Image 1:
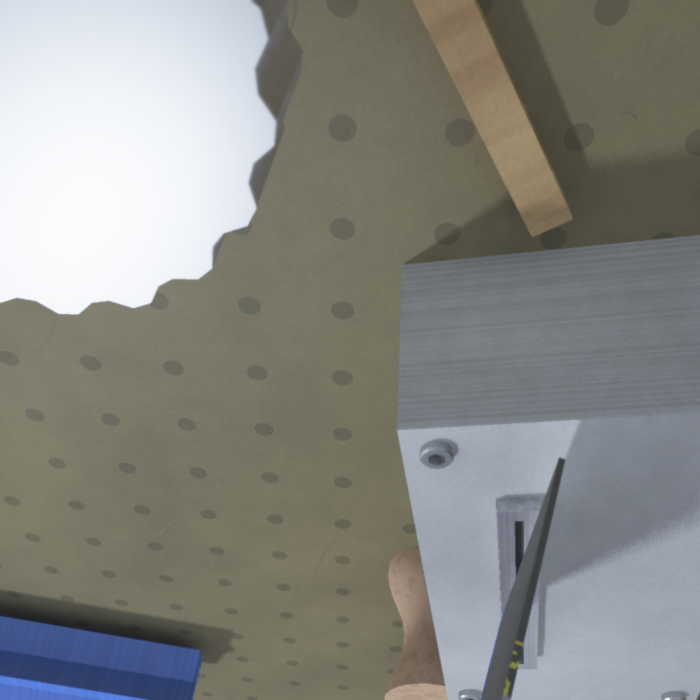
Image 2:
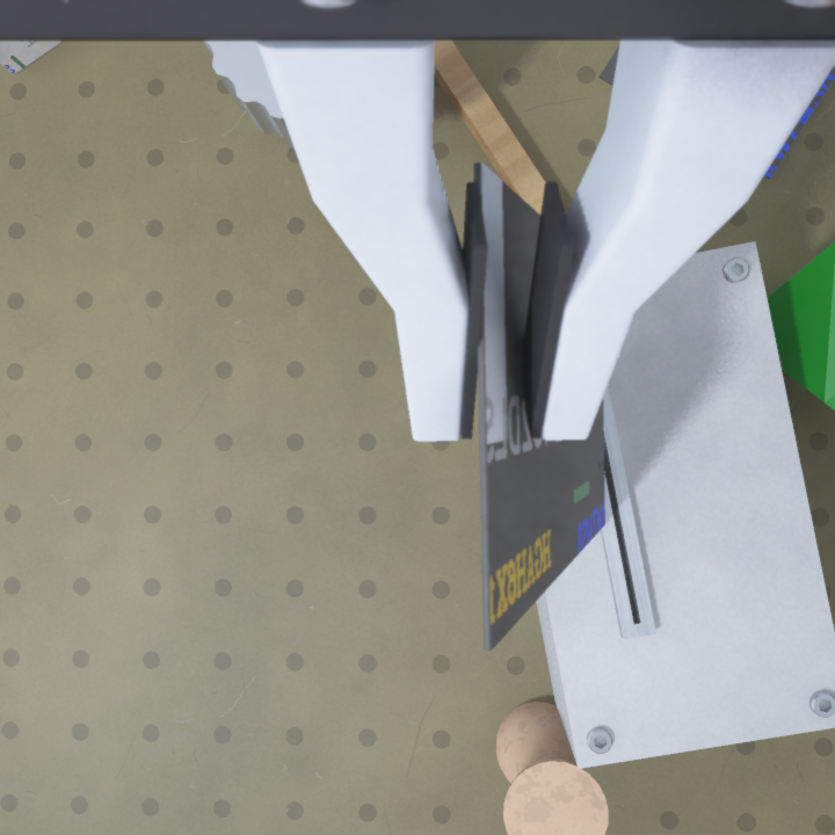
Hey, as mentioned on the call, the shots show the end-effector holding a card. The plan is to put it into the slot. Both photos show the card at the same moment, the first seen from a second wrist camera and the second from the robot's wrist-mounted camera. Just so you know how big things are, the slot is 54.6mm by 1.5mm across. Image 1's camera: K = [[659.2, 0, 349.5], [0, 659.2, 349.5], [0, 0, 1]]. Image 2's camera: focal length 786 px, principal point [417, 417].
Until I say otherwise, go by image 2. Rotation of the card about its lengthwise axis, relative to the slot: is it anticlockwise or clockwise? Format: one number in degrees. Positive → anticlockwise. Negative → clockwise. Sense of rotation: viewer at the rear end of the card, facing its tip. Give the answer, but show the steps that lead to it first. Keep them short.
Across its tip, its midline runs from [599, 276] to [603, 518]
Matched to the slot, that would run from [578, 279] to [624, 517]
So it's rolled about 10° clockwise
Final answer: -10
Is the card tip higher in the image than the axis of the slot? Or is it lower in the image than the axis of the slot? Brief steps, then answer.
Tip at [601, 397], slot at [612, 496]
Gap along the axis ≈ 1.8 mm
Pushed straight in, it lands at [599, 398]
Its miss has a component of 98.4 px toward the top of the picture
Scale that way ≈ 4.68 px/mm
Offset = 98.4 / 4.68 = 21.0 mm
Final answer: Higher
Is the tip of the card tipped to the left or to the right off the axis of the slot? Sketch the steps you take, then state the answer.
Tip at [601, 397]
50 mm back along its center line: [551, 402]
If it were straight, that would be at [659, 380]
The difference has a component of 105.4 px to the left
At about 6.72 px/mm, that's 105.4 / 6.72 = 15.7 mm
Its rear end leans asin(15.7 / 50) = 18° that way, so its tip points to the right
Final answer: Right
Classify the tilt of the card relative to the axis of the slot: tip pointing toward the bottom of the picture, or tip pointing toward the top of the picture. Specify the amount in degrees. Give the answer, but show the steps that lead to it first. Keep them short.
Tip at [601, 397]
50 mm back along its center line: [551, 402]
If it were straight, that would be at [659, 380]
The difference has a component of 20.9 px toward the bottom of the picture
At about 6.63 px/mm, that's 20.9 / 6.63 = 3.2 mm
Its rear end leans asin(3.2 / 50) = 4° that way, so its tip points toward the top of the picture
Final answer: Up, 4°
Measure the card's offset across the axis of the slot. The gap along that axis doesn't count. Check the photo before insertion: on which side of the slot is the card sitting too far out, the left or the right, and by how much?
The left, 2.6 mm
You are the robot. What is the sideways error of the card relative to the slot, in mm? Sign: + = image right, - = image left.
-2.6 mm
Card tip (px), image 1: [528, 551]
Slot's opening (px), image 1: [520, 602]
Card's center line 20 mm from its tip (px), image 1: [499, 665]
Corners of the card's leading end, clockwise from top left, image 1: [557, 462], [563, 464], [507, 615], [502, 613]
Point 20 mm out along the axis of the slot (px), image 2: [633, 504]
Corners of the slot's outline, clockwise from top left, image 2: [586, 375], [592, 374], [640, 619], [633, 620]
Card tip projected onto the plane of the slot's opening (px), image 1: [526, 541]
